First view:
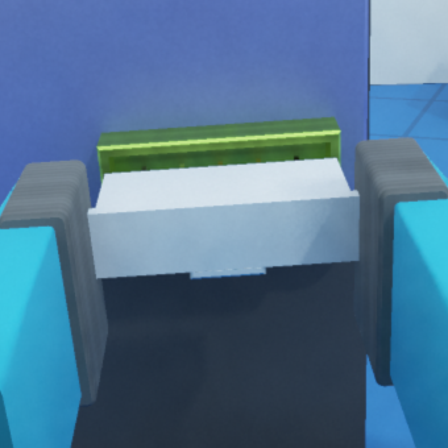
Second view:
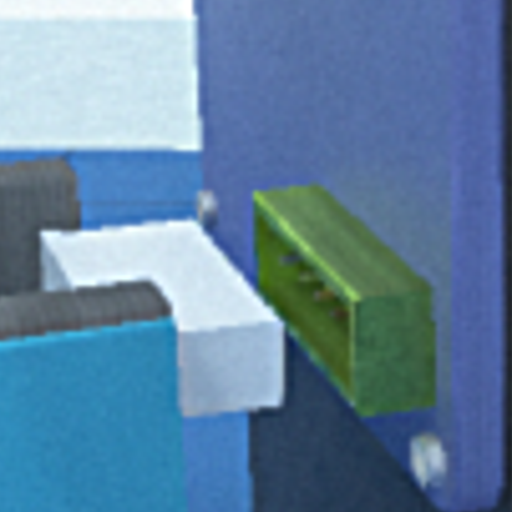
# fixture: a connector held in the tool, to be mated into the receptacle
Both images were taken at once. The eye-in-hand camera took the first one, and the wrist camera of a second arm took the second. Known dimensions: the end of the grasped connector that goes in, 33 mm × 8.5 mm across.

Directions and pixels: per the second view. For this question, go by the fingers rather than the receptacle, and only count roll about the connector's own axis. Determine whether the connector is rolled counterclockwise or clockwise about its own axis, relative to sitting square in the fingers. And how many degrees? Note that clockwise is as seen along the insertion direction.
0°
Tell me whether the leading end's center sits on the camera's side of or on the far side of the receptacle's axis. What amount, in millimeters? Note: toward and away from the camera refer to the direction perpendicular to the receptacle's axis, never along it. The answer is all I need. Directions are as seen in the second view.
0 mm
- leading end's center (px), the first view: (222, 193)
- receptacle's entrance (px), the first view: (221, 177)
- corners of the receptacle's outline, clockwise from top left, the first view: (108, 157), (330, 142), (331, 197), (115, 211)
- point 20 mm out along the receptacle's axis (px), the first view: (224, 228)
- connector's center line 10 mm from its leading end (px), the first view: (224, 219)
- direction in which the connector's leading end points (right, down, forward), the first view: [-0.03, -0.46, 0.89]
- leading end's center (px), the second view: (236, 306)
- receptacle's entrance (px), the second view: (301, 297)
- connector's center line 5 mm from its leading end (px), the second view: (187, 312)
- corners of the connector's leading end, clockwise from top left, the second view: (194, 219), (280, 319), (283, 404), (197, 294)
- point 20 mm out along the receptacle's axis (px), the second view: (105, 322)
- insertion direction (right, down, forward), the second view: [0.97, -0.12, 0.19]
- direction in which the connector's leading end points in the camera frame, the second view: [0.97, -0.12, 0.19]
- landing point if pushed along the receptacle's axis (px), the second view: (301, 297)
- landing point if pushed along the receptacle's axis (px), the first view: (221, 177)
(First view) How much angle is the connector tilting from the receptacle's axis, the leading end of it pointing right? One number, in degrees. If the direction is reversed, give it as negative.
0
